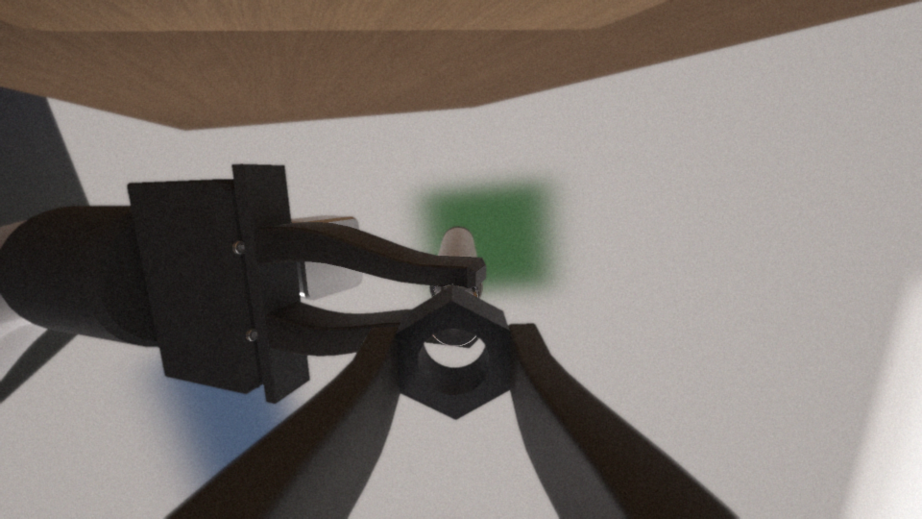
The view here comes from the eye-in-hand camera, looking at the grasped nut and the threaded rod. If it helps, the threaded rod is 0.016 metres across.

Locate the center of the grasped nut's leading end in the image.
[454, 338]
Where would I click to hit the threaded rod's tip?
[454, 321]
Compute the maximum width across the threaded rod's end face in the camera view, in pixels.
51
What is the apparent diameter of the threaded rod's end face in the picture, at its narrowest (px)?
48
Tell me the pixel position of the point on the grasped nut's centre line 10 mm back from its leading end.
[454, 355]
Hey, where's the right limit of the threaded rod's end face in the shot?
[480, 322]
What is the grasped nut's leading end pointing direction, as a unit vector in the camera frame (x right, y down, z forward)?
[0.00, -0.20, 0.98]
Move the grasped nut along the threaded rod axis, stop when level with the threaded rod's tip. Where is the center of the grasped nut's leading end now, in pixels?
[455, 327]
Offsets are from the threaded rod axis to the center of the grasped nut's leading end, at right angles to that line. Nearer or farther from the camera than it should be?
farther
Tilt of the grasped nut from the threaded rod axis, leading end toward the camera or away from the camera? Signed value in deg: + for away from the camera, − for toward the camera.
0
